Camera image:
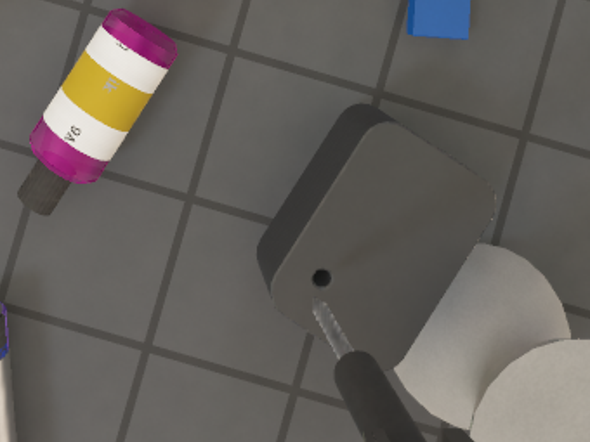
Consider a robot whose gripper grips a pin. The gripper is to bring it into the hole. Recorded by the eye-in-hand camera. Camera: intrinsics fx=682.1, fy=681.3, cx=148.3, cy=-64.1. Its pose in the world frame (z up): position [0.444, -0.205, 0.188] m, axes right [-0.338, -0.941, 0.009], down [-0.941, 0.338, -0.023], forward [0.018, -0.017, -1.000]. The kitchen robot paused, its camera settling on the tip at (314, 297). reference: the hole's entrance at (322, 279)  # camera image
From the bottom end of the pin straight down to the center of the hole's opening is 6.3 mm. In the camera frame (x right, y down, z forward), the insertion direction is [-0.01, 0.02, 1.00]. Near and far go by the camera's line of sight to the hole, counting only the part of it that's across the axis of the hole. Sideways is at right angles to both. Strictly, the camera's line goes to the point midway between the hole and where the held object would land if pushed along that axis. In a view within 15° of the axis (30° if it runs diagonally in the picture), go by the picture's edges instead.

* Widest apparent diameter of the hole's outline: 18 px
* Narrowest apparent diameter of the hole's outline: 18 px
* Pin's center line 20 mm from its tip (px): (341, 347)
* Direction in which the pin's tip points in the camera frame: [-0.04, 0.02, 1.00]
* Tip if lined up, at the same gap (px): (329, 292)
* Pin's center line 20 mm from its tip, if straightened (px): (338, 347)
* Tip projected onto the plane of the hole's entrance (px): (307, 284)

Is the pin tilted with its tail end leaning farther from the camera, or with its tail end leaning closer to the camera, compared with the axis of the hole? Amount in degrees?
1° farther

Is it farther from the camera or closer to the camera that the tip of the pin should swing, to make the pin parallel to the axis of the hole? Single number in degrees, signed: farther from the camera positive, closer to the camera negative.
1

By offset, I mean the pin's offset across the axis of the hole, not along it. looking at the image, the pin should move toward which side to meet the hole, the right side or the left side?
the right side

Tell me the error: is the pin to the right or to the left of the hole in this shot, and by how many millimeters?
To the left, 4 millimeters

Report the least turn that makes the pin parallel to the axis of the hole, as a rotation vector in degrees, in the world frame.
[-2, 1, 0]

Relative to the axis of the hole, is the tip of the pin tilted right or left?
Left

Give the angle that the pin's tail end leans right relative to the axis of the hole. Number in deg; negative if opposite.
2

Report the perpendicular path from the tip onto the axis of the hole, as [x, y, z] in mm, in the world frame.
[-0.1, -3.9, 0.0]
